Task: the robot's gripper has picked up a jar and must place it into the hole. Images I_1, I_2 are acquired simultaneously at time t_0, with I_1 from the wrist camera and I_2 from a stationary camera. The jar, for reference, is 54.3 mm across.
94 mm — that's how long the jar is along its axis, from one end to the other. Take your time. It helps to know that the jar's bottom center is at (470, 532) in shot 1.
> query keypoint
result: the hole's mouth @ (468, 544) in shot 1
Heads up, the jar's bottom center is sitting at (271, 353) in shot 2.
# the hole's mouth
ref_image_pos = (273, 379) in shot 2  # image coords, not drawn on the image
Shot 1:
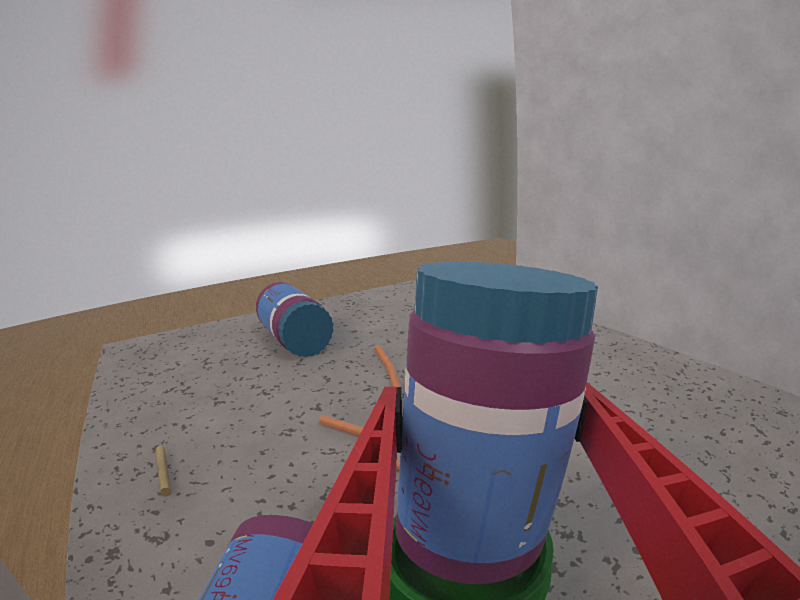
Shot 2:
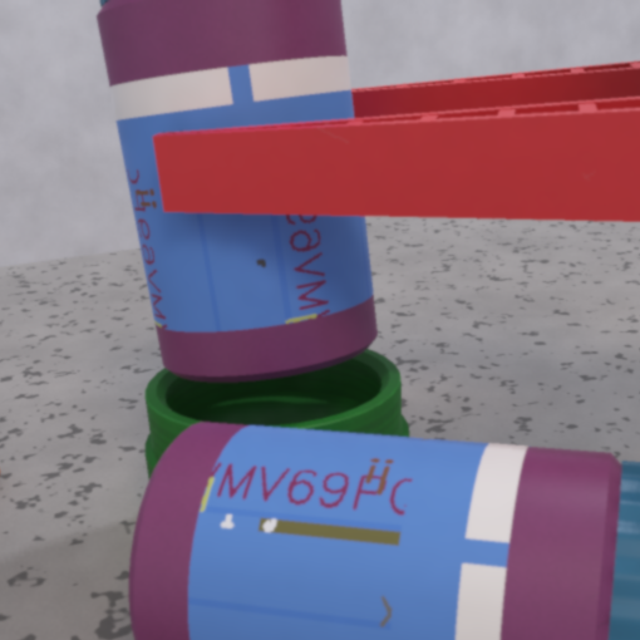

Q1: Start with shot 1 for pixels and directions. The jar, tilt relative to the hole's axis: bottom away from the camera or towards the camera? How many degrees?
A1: Towards, 6°
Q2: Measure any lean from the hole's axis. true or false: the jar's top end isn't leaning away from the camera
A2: false
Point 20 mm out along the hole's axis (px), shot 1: (471, 508)
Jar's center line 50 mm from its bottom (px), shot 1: (490, 415)
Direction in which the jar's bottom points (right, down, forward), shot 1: [-0.06, 0.98, 0.21]
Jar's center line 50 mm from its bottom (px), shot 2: (240, 145)
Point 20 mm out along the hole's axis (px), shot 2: (267, 302)
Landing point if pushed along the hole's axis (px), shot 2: (273, 379)
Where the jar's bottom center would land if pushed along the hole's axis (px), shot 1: (468, 544)
